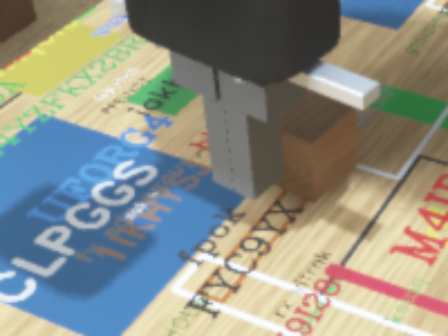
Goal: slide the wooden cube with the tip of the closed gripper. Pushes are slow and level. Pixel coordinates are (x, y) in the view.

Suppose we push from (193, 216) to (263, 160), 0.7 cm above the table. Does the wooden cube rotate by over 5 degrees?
Yes.
